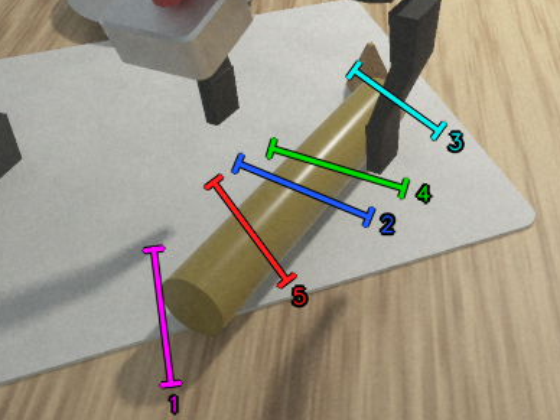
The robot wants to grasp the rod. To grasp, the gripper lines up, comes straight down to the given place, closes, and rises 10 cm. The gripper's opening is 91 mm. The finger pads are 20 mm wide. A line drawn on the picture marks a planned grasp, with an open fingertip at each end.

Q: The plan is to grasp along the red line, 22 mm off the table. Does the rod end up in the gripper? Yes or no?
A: No
